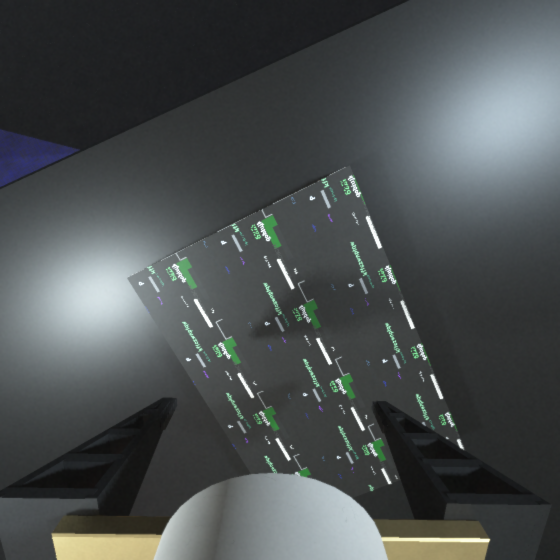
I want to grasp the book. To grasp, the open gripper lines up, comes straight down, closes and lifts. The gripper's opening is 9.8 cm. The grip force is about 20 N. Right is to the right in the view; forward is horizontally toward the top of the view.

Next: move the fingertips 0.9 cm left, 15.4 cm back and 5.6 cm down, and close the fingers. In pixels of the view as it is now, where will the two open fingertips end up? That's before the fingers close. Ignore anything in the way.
(204, 523) and (326, 525)

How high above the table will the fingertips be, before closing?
1.7 cm

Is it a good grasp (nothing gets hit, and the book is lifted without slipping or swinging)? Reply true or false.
false

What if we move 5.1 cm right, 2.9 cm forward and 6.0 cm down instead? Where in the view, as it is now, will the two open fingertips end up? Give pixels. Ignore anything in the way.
(278, 307) and (423, 309)

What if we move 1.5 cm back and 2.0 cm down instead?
(190, 401) and (359, 404)

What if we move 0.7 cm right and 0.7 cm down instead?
(195, 392) and (381, 395)

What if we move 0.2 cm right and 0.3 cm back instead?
(181, 407) and (374, 410)

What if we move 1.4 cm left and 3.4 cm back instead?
(155, 457) and (340, 460)

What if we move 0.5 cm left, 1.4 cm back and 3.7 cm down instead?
(189, 383) and (344, 385)
